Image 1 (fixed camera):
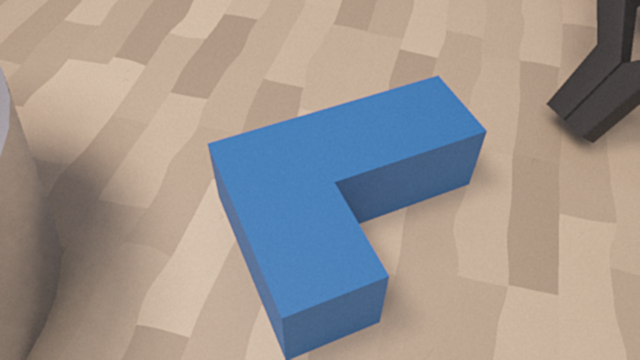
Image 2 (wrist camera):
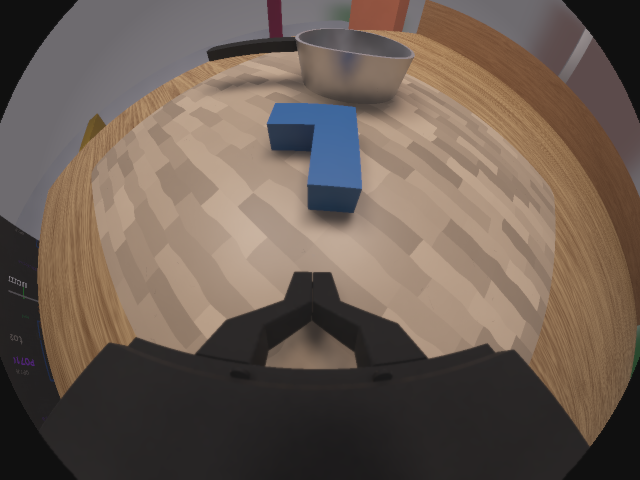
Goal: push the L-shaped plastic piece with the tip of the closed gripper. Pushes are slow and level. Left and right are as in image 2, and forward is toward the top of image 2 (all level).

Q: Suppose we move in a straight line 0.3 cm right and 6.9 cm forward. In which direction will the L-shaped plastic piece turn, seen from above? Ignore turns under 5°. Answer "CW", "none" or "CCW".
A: none
